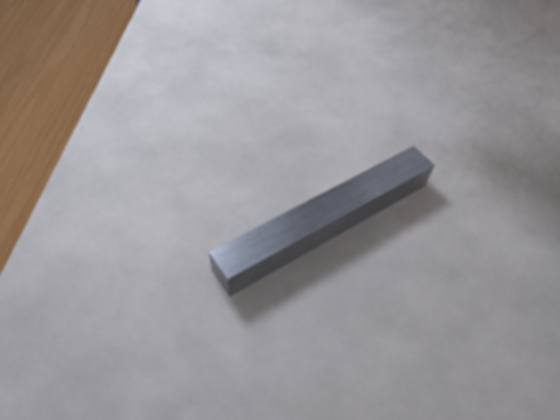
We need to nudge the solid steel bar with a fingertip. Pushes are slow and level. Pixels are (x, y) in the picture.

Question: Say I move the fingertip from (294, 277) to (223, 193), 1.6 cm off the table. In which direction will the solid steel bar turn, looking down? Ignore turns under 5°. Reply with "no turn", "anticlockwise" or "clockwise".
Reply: clockwise
